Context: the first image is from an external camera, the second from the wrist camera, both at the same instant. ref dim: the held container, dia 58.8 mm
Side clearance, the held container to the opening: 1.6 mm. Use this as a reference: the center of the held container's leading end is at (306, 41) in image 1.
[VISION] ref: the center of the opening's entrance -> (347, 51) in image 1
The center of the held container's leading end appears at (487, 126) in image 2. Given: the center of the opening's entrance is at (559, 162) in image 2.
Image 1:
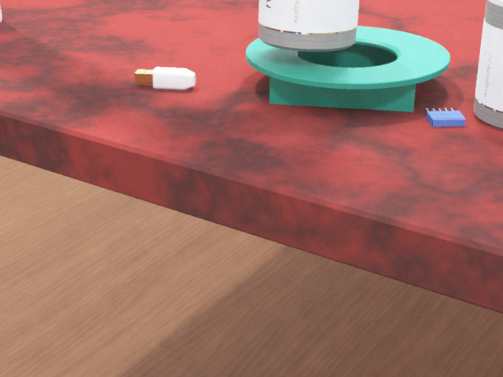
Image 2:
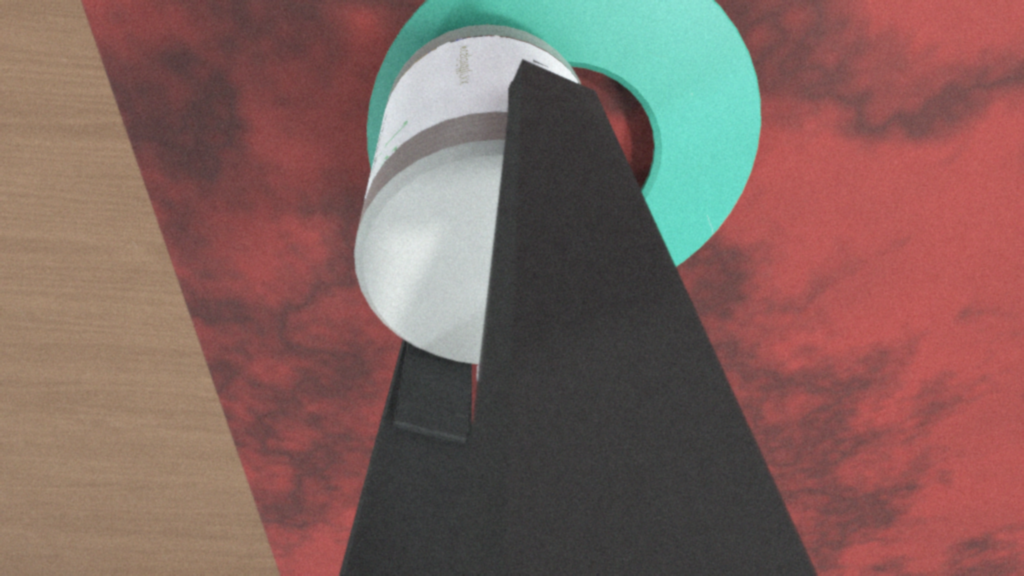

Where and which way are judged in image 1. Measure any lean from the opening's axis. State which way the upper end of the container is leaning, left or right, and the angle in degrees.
Right, 2 degrees
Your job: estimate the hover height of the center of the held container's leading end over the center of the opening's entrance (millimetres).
9.9
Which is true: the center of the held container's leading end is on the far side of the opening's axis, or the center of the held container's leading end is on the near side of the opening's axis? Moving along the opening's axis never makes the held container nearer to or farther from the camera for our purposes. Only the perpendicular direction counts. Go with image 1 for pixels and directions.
Near side
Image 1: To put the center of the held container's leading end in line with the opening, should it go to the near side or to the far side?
Far side
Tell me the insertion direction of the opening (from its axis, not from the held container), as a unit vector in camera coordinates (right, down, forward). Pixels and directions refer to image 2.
[-0.01, -0.64, 0.77]
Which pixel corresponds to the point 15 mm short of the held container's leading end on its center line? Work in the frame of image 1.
(308, 16)
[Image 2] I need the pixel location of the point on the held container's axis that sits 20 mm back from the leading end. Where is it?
(490, 159)
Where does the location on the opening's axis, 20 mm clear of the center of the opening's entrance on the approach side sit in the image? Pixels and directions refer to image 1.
(349, 19)
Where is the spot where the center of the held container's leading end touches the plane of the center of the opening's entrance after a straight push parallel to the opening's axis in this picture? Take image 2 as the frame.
(488, 112)
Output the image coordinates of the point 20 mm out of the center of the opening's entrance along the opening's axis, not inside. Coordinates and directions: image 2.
(563, 195)
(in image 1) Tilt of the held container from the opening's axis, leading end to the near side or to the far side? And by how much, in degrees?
3° to the near side
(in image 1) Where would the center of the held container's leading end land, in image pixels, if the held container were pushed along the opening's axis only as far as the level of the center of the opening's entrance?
(306, 57)
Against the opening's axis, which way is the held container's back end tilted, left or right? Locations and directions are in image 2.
Right
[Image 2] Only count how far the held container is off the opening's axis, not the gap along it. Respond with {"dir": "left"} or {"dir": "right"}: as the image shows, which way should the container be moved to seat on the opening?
{"dir": "right"}
